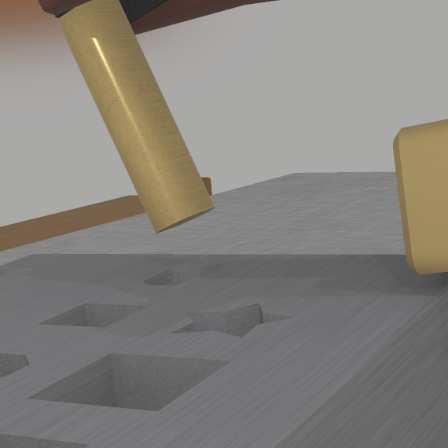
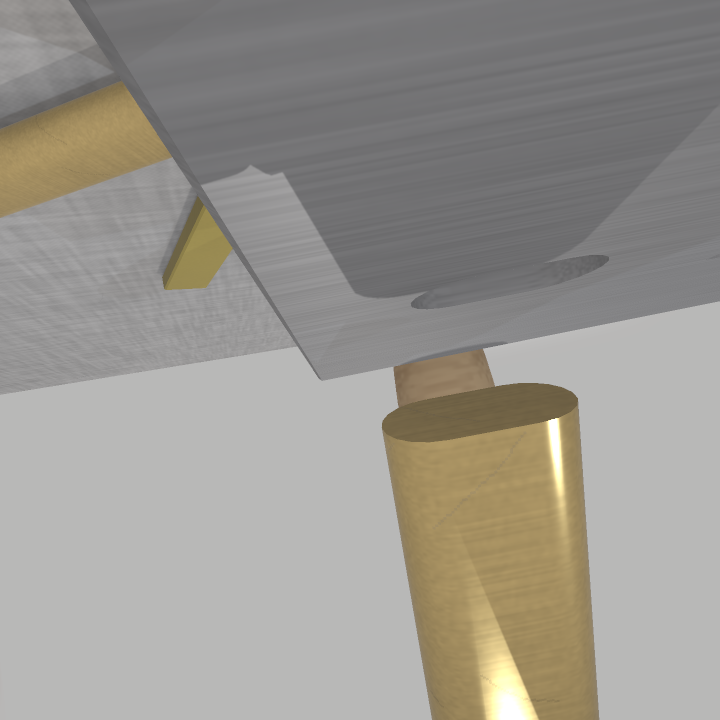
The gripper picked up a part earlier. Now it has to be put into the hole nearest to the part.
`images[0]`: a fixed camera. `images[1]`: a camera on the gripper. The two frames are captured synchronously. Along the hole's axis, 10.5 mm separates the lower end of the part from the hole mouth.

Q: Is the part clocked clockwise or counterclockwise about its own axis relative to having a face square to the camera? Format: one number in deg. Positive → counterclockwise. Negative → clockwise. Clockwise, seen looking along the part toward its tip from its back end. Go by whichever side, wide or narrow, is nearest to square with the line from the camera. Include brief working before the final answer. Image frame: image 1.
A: Across its tip, its midline runs from [168, 229] to [204, 211]
Square to the camera, that would run from [164, 230] to [207, 210]
So it's rolled about 30° clockwise
Answer: -30
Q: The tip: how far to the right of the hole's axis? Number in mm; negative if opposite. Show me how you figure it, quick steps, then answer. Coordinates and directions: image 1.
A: Tip at [185, 220], hole at [178, 275]
Gap along the axis ≈ 10.5 mm
Pushed straight in, it lands at [191, 269]
Its miss has a component of 13.3 px right
Scale that way ≈ 4.78 px/mm
Offset = 13.3 / 4.78 = 2.8 mm
Answer: +2.8
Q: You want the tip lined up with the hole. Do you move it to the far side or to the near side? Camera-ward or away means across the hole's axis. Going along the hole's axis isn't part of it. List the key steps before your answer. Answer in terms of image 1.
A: Image 1: tip at [185, 220], hole at [178, 275]
Image 2: tip at [477, 409], hole at [507, 284]
Let g be the gap along the axis, d the offset away from image 1's camera, and s the offset to the right in image 1
s ≈ 2.8 mm
In image 1 it looks 11.2 mm out along the axis: 0.98 g + 0.21 d = 11.2
In image 2 it looks -4.9 mm across the axis (right is positive): -0.98 d - 0.2 s = -4.9
Solving: g = 10.5 mm, d = 4.4 mm
Answer: Near side
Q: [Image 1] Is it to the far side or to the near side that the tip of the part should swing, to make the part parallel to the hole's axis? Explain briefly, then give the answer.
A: If it were straight, the part would be seen about 81° from end-on
It's seen about 93° from end-on
Its back end leans 93 - 81 = 12° to the far side, so its tip points to the near side
Answer: Far side
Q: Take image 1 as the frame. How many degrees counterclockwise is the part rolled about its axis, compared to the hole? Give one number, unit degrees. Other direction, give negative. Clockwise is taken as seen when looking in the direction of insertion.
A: +1
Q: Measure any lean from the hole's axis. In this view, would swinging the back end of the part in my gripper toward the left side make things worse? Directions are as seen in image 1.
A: Yes
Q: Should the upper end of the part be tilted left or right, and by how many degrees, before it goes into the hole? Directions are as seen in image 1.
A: Right, 19 degrees
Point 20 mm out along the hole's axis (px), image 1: [167, 178]
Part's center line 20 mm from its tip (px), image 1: [145, 133]
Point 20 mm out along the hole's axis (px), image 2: [561, 506]
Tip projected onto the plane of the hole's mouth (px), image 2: [451, 295]
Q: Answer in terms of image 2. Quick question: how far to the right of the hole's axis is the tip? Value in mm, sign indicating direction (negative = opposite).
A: -5.0
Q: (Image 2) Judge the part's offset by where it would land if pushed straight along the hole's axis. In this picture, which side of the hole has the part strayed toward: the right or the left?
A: It has strayed toward the left.
